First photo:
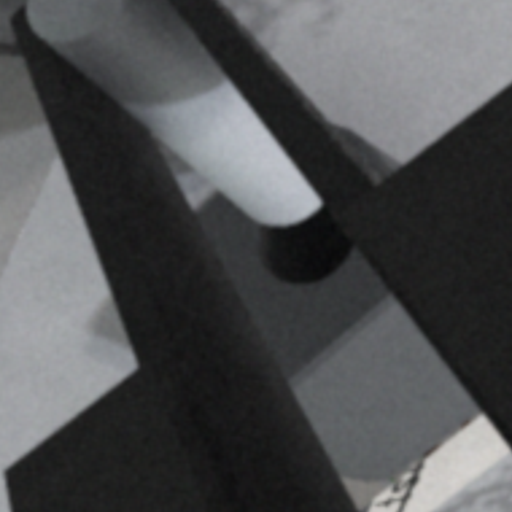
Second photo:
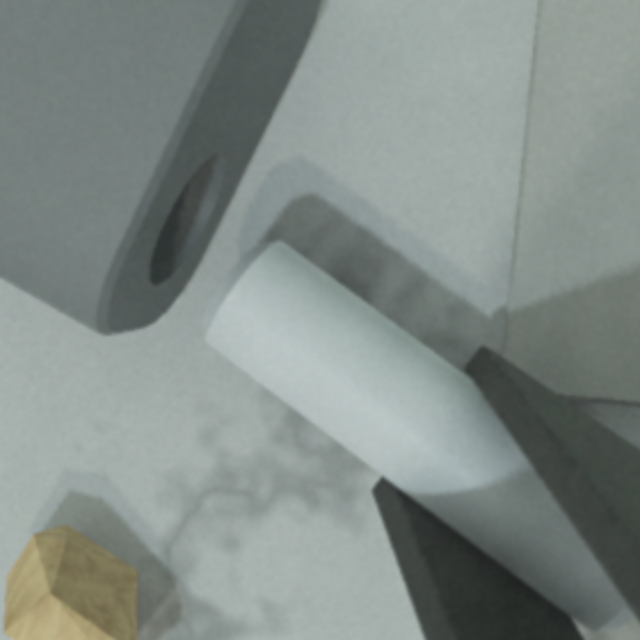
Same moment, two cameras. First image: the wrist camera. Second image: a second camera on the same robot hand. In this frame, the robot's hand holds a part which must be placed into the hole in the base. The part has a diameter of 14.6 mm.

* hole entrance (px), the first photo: (303, 228)
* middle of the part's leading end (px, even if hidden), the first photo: (288, 183)
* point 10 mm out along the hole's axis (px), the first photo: (265, 207)
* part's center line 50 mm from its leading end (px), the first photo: (103, 11)
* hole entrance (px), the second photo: (187, 220)
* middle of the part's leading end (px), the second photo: (232, 283)
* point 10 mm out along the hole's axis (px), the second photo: (262, 260)
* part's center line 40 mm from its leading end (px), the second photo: (514, 493)
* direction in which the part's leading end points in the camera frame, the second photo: [-0.78, -0.60, 0.15]
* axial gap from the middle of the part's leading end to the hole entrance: 7.6 mm
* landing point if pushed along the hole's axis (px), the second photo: (176, 253)
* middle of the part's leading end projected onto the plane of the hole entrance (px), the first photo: (317, 200)
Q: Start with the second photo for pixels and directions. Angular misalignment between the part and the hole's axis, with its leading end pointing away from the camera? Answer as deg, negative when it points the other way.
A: -1
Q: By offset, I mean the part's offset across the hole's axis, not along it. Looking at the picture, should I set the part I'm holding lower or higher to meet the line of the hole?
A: higher
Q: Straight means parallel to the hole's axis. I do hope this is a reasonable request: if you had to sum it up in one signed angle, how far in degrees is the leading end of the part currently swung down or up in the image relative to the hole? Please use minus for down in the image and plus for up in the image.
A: +8°
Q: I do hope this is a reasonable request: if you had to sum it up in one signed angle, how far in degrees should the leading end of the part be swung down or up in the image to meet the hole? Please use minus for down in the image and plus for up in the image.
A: -8°
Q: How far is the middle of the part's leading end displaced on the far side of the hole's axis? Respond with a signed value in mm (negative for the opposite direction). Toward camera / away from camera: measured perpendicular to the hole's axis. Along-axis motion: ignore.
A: 2.5
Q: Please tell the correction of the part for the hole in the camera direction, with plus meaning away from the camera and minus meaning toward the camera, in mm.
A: -2.5 mm
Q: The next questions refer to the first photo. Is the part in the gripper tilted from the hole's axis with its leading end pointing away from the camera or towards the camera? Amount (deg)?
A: away, 3 degrees
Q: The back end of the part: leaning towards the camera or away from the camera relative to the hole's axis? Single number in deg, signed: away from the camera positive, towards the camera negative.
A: -3
